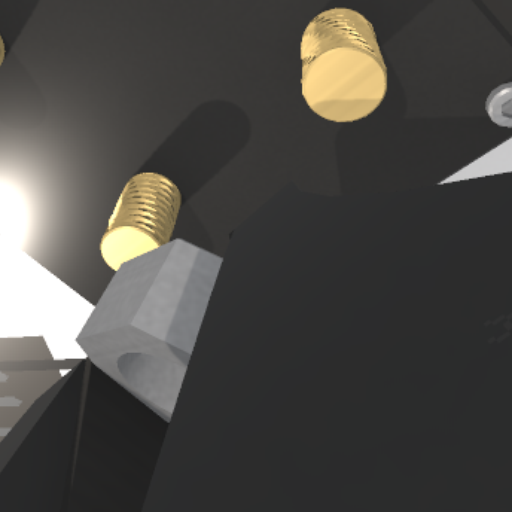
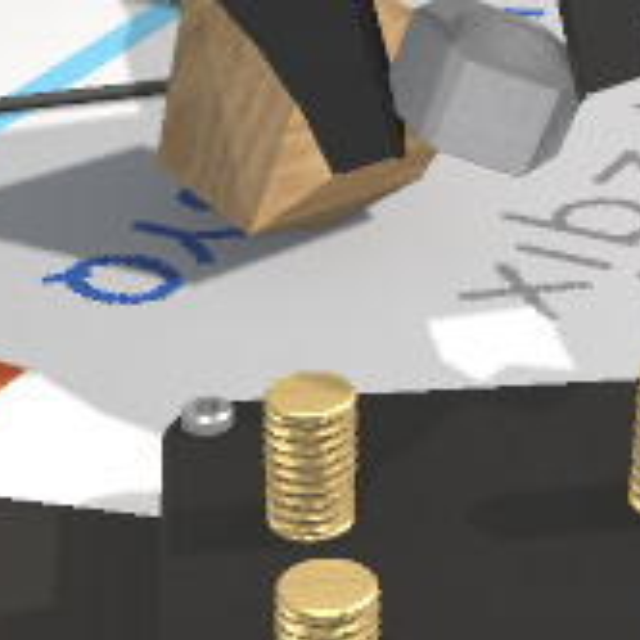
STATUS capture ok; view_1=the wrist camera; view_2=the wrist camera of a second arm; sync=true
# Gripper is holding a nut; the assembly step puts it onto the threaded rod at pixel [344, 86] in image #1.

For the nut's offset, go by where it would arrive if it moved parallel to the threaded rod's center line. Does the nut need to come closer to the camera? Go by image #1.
Yes.

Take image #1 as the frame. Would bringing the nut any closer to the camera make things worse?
No

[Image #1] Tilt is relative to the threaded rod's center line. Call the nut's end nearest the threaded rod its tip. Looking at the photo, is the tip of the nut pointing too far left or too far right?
It's pointing too far right.

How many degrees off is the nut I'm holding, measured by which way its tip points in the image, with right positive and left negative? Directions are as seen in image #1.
16°

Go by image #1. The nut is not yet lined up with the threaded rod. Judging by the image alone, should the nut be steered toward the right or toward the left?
Toward the right

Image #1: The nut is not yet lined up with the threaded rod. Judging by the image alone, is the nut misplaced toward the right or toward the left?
Toward the left

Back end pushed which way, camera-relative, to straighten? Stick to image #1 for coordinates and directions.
Toward the camera.

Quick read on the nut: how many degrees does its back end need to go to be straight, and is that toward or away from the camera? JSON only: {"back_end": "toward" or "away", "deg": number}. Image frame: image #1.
{"back_end": "toward", "deg": 14}
